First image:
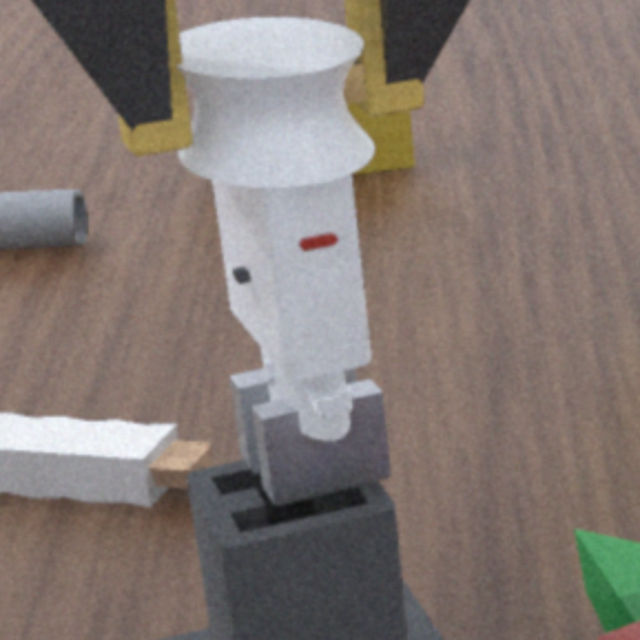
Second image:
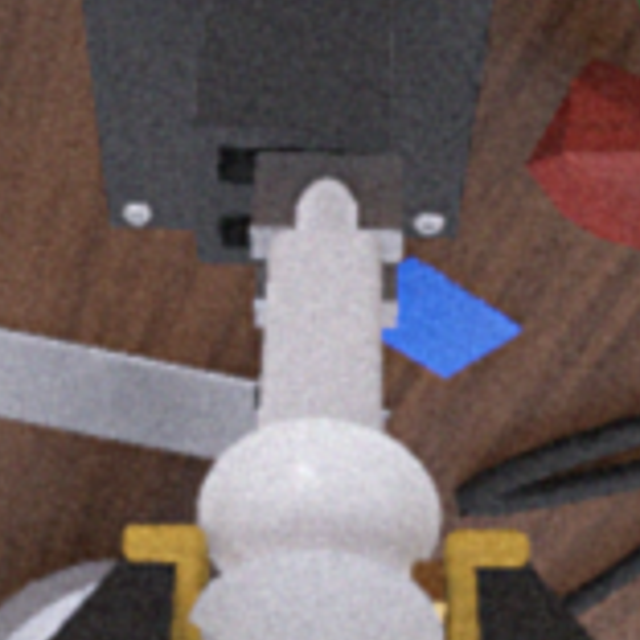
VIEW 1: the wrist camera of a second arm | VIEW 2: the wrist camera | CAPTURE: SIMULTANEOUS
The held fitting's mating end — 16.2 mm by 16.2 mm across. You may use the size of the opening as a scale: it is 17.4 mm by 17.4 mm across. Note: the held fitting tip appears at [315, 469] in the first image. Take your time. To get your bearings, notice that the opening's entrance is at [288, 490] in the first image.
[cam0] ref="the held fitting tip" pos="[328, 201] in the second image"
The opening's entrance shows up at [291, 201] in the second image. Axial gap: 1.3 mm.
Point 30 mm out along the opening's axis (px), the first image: [262, 281]
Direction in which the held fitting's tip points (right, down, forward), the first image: [0.09, 0.91, 0.41]
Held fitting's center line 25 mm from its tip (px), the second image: [324, 367]
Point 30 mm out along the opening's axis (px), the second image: [282, 405]
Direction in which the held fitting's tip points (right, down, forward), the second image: [0.04, -0.82, 0.57]
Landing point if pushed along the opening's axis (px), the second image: [328, 193]
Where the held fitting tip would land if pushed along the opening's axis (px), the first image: [316, 478]
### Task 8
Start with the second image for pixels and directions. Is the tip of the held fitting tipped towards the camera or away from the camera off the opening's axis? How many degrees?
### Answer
1° away
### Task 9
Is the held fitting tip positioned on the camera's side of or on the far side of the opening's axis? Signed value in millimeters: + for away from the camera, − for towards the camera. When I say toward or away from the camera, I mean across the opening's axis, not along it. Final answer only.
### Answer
-1.6
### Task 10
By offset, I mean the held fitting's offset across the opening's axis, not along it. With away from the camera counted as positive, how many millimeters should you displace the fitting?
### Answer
1.6 mm
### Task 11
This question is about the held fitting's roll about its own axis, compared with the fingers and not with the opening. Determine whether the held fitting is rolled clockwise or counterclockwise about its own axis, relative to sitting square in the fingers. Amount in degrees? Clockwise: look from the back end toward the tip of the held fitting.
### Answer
0°
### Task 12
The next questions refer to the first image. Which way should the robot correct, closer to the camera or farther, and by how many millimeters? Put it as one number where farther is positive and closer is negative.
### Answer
-2.5 mm
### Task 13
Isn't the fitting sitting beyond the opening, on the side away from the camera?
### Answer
Yes
